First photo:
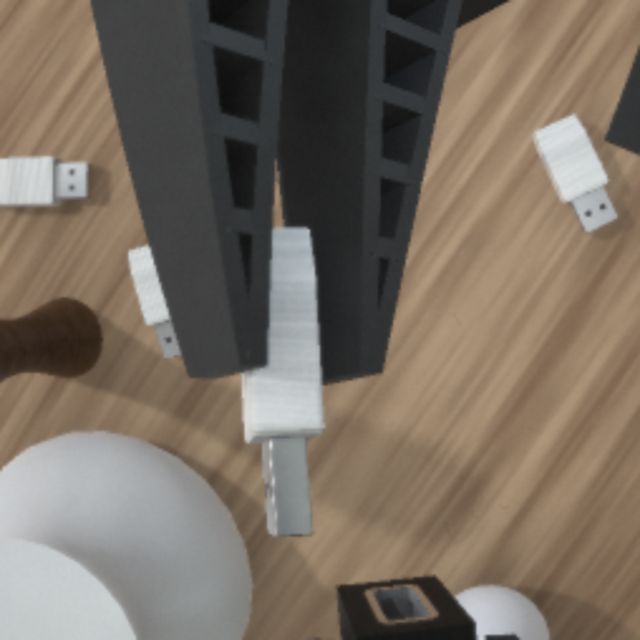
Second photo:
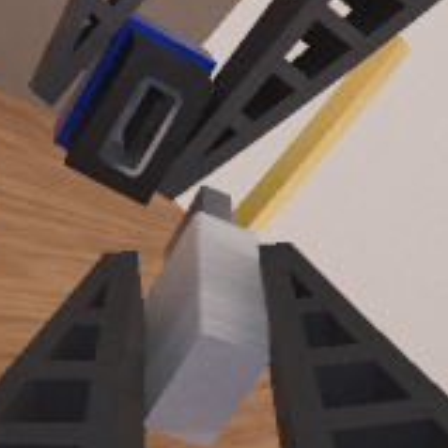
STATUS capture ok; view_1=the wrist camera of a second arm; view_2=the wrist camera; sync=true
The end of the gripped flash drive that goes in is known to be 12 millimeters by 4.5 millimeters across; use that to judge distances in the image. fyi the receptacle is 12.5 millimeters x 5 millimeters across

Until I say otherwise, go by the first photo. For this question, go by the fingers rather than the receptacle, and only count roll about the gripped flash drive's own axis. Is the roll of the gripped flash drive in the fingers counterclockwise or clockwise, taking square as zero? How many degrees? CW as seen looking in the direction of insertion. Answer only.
clockwise, 30°
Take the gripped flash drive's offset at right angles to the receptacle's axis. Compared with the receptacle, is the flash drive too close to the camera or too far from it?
Too far
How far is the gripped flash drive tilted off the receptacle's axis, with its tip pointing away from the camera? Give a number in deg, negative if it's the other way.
-10
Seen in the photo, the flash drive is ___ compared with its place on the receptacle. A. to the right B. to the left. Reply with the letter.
B
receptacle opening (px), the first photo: (399, 603)
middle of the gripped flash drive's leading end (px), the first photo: (289, 534)
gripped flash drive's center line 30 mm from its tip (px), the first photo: (275, 298)
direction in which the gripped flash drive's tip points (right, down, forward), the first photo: [0.10, 0.94, -0.32]
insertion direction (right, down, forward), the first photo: [0.07, 0.99, -0.15]
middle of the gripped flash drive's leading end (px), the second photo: (197, 222)
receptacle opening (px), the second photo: (140, 127)
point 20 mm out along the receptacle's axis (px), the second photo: (151, 171)
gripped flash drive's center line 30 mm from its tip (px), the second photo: (203, 353)
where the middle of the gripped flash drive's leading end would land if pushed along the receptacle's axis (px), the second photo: (190, 202)
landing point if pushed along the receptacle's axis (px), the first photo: (296, 596)
